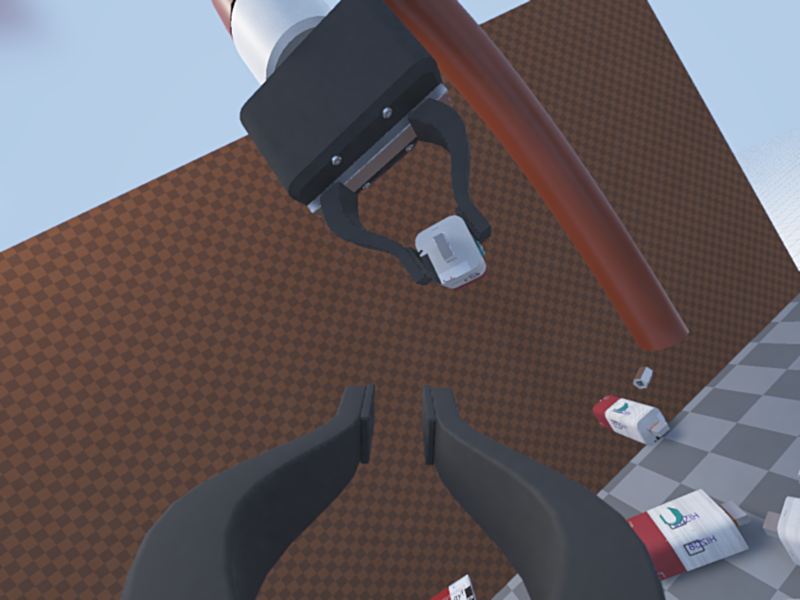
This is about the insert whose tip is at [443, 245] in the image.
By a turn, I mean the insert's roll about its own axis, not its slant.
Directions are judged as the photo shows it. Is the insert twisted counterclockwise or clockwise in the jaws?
clockwise

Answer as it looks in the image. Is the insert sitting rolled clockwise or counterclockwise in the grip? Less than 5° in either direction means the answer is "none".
clockwise

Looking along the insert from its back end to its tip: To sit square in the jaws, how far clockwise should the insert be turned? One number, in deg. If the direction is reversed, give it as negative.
11

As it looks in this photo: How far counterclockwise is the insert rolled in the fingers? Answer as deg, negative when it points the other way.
-11
